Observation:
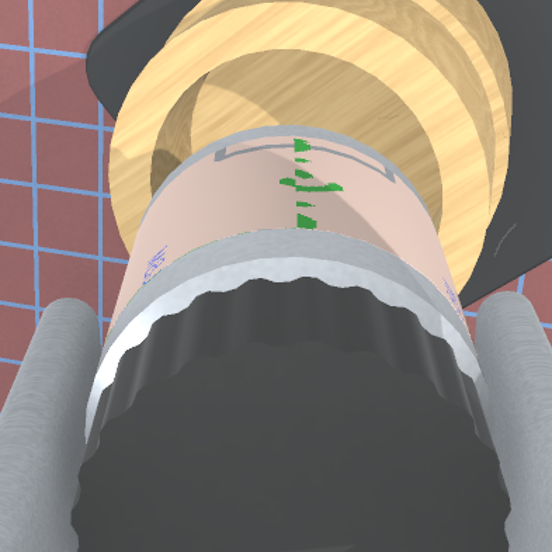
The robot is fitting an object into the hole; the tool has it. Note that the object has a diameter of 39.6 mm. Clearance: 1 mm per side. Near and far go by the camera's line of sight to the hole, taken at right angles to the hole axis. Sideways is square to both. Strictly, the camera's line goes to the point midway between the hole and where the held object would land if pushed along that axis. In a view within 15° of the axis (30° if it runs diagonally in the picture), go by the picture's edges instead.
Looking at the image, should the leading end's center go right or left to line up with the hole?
Left

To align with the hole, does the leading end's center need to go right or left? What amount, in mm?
3.6 mm left

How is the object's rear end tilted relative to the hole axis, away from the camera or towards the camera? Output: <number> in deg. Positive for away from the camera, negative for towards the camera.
-5

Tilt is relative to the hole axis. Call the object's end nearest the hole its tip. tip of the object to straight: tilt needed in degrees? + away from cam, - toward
-5°

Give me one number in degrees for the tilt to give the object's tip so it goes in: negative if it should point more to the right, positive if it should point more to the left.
-11°

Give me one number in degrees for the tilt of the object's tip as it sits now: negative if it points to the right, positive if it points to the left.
+11°

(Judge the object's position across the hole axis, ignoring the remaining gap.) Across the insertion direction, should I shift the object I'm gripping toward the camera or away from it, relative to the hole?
I should shift it toward the camera.

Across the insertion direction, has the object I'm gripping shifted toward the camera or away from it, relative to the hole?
It has shifted away from the camera.
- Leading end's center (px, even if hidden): (286, 265)
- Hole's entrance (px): (292, 195)
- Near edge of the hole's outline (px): (359, 67)
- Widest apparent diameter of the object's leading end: 271 px
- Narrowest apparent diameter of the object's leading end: 246 px
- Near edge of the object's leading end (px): (346, 147)
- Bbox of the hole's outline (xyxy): [150, 49, 442, 328]
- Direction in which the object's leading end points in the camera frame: [0.00, -0.38, 0.92]
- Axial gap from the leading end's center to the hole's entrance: 12.6 mm
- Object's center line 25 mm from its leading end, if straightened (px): (241, 356)
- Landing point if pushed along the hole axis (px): (304, 228)
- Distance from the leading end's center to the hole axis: 5.2 mm
